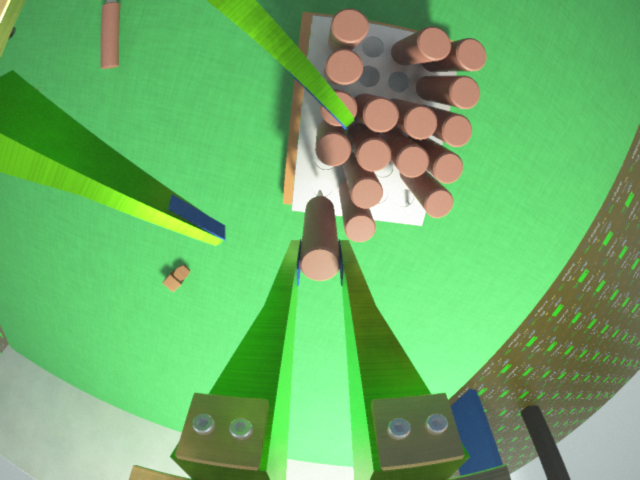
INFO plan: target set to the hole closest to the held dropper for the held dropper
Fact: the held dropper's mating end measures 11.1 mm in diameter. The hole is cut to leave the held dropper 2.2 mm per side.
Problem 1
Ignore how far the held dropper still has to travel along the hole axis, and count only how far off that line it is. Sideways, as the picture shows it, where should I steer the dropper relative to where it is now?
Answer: Further right
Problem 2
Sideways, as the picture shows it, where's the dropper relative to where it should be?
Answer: Too far left
